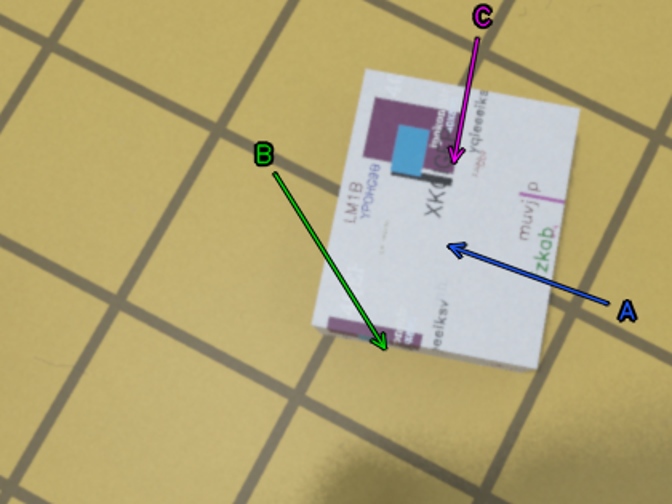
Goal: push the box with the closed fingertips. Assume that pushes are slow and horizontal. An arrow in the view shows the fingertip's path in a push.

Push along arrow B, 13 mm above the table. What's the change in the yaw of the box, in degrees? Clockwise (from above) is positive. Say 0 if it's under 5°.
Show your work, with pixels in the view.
The push goes from (275, 173) to (384, 348).
In the view, it goes mostly down.
The center of mass is at (445, 225).
The push's line passes left of the center of mass.
Pushing down, left of the center of mass, turns it counterclockwise.
Answer: -29
